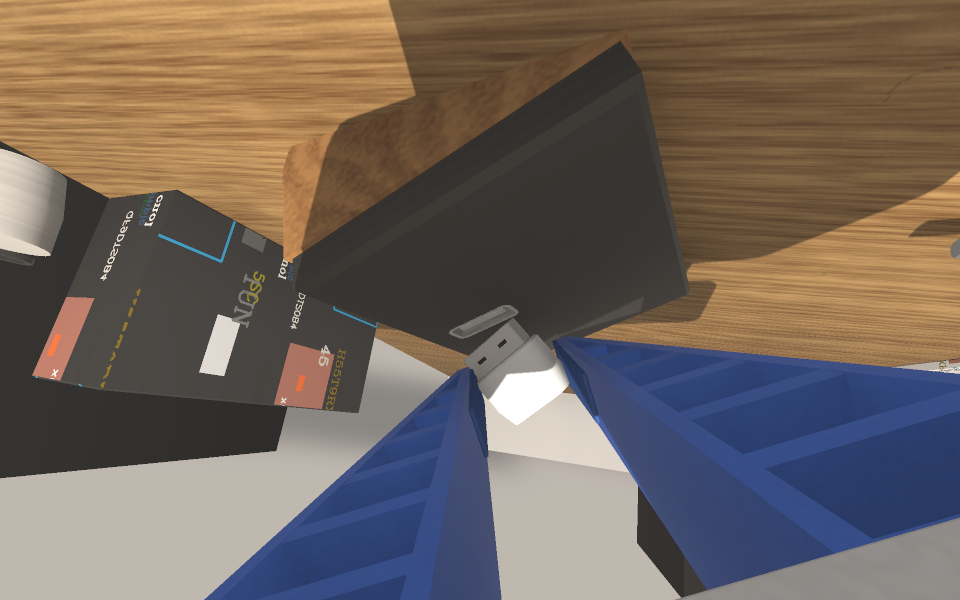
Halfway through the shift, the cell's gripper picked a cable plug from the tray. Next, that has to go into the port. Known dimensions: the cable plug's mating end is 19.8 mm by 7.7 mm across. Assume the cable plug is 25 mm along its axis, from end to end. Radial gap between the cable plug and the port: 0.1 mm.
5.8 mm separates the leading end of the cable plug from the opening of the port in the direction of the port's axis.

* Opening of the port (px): [483, 322]
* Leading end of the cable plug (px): [488, 339]
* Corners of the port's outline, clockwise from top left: [450, 331], [505, 305], [516, 313], [463, 337]
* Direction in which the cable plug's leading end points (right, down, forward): [-0.65, -0.75, 0.12]
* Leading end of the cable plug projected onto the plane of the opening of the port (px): [483, 322]
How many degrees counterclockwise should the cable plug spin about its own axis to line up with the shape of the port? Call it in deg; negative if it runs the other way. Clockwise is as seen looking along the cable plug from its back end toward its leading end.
-7
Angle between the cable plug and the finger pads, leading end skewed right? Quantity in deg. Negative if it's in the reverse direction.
-23
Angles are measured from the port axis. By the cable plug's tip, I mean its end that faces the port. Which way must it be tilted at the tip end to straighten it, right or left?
right
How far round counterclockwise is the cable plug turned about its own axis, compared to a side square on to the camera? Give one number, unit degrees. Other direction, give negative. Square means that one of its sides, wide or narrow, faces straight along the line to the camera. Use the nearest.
25
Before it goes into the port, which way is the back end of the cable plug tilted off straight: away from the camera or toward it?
The back end is tilted 20° away from the camera.
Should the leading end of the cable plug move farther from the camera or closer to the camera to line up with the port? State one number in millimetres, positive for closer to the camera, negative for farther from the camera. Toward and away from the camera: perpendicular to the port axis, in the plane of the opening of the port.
0
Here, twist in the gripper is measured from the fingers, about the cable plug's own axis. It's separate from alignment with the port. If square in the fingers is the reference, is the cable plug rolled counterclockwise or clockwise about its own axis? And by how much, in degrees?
24° counterclockwise
